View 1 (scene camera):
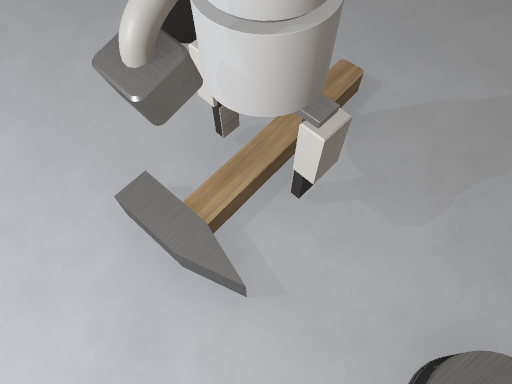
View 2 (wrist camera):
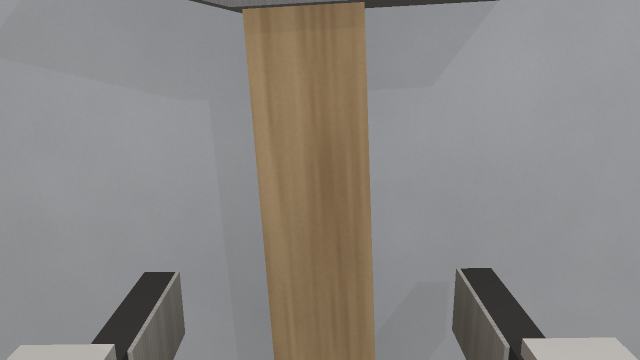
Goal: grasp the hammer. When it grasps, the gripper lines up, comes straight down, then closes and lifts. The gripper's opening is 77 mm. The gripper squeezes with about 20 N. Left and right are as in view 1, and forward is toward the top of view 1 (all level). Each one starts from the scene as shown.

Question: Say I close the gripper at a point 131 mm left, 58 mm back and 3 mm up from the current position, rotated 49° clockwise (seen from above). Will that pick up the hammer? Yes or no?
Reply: No

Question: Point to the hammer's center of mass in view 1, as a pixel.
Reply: [189, 218]

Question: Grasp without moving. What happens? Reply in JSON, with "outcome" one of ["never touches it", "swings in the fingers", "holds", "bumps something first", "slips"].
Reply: {"outcome": "swings in the fingers"}

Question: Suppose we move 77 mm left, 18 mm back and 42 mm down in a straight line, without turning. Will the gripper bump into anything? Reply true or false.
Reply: true
